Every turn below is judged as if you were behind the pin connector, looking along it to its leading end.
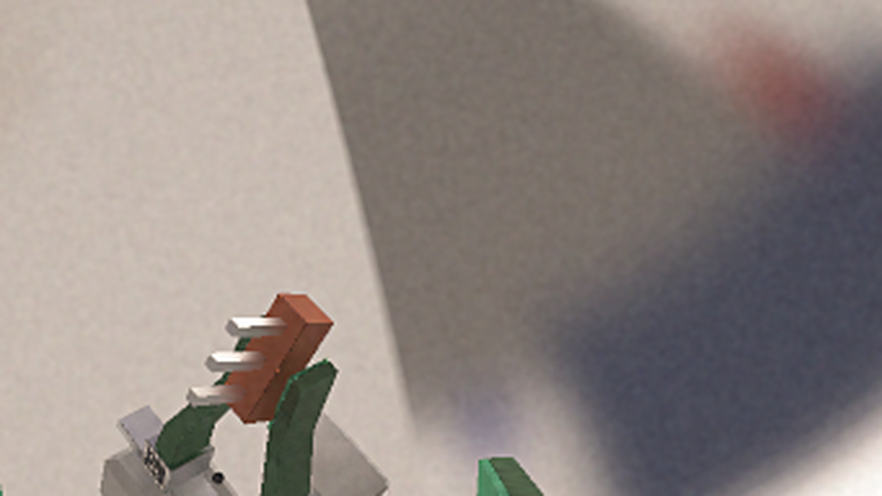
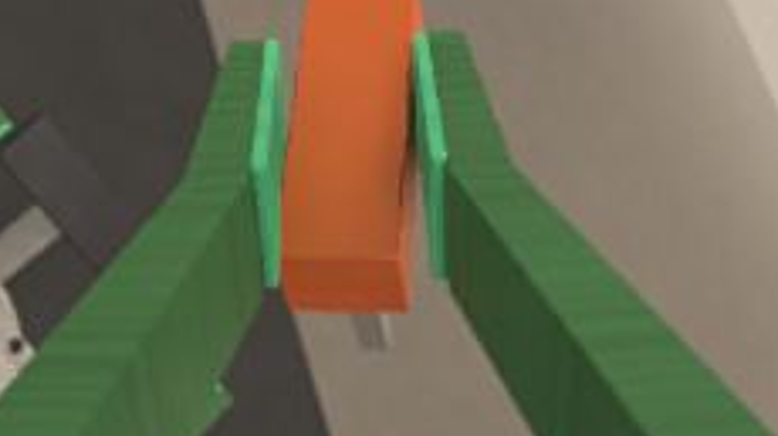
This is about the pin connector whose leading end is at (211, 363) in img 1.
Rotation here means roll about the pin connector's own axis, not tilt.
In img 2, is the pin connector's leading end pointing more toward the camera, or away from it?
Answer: away
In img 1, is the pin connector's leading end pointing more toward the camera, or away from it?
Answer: toward
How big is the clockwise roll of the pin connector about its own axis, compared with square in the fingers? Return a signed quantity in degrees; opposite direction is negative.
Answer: 7
